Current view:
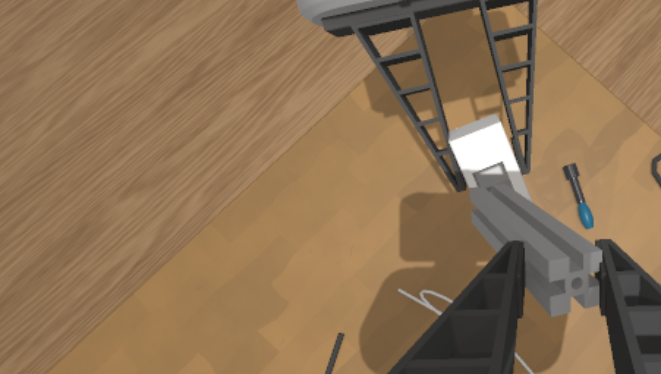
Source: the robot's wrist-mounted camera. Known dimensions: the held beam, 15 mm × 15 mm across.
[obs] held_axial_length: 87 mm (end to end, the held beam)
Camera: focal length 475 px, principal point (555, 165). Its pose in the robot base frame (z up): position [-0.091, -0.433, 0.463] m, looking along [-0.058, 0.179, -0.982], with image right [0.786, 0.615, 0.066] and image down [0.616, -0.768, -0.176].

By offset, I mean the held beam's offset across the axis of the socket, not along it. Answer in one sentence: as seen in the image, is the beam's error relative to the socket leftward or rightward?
Its error is leftward.
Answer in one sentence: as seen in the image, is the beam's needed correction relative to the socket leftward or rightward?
Its needed correction is rightward.
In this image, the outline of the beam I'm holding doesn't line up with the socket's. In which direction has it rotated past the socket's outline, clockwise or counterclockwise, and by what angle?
Clockwise, 19°.
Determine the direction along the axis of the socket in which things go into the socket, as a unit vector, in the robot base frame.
[-0.37, 0.23, -0.90]
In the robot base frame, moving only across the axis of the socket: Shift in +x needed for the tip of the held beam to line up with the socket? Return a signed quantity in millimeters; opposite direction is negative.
+2
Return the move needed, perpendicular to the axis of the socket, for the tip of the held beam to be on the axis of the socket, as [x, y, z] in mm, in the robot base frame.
[2.2, 4.1, 0.1]
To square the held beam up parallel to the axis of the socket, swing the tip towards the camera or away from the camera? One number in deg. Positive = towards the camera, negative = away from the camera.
+1
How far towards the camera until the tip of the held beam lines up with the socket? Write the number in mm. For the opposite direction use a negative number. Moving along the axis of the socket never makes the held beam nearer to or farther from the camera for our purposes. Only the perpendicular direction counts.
+1
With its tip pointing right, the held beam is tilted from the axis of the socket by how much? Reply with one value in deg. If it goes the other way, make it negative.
-12
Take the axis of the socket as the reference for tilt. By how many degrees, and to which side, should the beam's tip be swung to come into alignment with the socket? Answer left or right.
12 degrees, right
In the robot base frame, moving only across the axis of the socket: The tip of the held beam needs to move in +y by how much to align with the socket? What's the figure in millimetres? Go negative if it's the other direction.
+4
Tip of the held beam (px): (488, 203)
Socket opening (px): (493, 181)
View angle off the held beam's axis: 20°
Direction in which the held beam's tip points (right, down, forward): [-0.39, -0.16, 0.91]
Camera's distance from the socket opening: 22.7 cm
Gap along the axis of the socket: 26 mm
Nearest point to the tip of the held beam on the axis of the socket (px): (498, 198)
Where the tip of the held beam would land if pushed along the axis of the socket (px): (484, 185)
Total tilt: 12°
